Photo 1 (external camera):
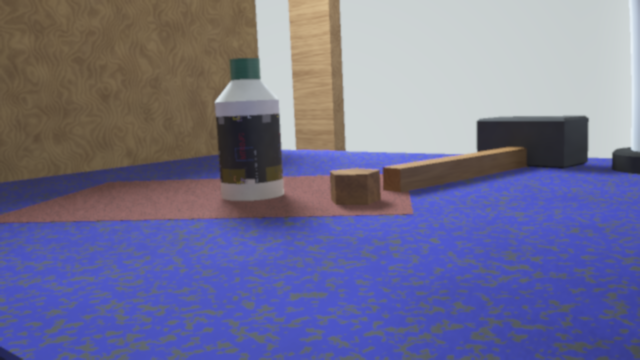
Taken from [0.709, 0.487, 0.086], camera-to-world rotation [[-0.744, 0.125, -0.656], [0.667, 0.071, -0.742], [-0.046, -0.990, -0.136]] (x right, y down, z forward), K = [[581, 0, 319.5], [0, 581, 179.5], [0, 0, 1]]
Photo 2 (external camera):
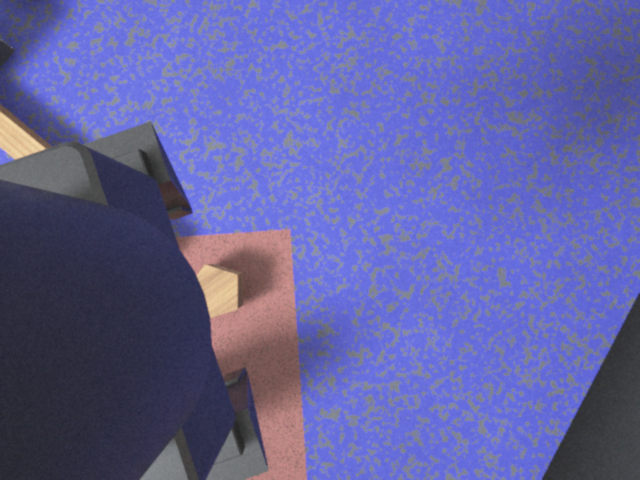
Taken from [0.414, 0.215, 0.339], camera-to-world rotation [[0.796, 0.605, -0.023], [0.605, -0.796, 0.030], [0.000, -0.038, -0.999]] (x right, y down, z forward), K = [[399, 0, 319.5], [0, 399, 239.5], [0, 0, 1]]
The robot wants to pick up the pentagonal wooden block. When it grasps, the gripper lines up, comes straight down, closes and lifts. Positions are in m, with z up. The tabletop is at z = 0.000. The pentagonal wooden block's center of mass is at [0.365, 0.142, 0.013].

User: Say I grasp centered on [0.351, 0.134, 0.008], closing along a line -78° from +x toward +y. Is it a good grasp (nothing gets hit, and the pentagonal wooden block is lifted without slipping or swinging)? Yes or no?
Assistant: Yes
